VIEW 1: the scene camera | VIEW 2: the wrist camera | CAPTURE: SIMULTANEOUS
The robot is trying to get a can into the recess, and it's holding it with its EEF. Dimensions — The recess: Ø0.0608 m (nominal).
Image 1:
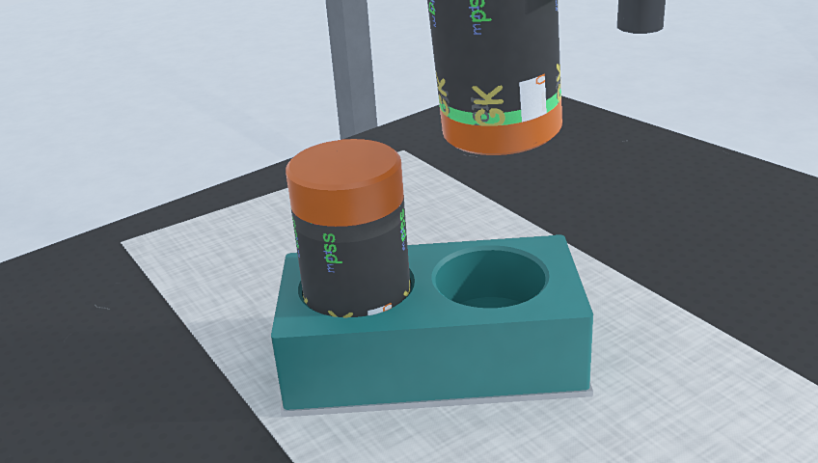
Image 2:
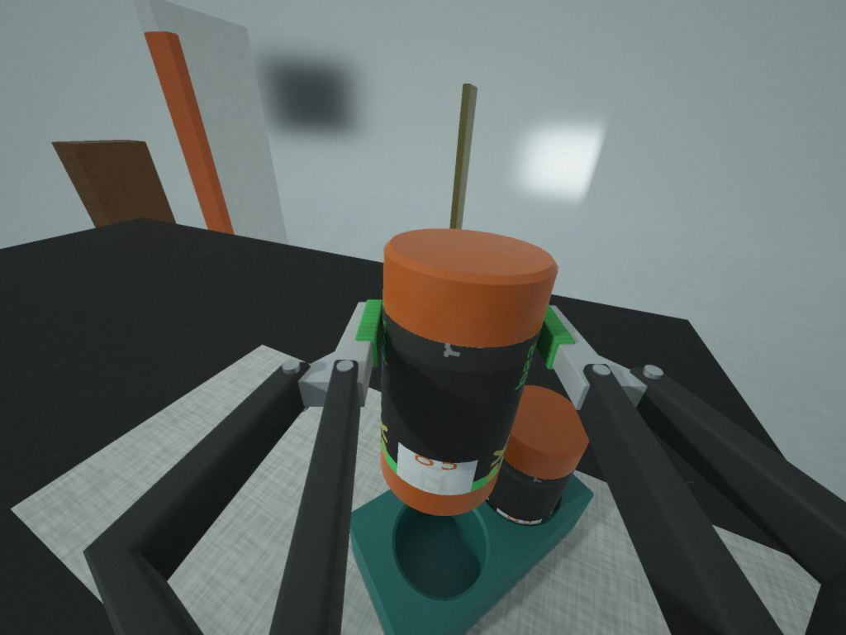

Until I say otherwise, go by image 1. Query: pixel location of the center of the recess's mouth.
[490, 274]
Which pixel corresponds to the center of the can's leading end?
[502, 129]
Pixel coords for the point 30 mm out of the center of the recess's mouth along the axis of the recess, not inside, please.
[489, 227]
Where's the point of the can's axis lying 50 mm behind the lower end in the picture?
[494, 33]
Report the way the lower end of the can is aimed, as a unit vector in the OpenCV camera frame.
[0.13, 0.84, 0.53]
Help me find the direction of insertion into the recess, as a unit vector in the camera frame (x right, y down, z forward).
[0.06, 0.87, 0.49]
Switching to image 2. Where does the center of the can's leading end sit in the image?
[438, 458]
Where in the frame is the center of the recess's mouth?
[440, 537]
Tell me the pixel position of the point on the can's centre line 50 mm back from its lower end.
[449, 381]
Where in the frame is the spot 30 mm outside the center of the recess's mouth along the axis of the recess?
[444, 514]
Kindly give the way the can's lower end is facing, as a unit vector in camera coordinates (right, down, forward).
[-0.08, 0.88, 0.47]
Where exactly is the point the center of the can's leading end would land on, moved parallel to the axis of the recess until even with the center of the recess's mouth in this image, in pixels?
[428, 538]
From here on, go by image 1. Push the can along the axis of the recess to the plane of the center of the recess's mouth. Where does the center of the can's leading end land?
[503, 277]
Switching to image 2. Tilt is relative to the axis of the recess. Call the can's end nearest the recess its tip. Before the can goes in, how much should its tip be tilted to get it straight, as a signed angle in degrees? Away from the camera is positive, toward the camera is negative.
+4.6°
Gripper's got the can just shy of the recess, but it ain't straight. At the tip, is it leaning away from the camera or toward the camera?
Toward
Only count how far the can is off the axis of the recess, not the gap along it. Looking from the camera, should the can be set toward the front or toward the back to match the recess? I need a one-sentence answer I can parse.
It should be set toward the back.
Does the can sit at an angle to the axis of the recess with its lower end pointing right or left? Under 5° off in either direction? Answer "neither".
neither
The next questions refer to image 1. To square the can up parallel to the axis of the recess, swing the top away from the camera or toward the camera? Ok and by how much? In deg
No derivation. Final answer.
away, 3.1°
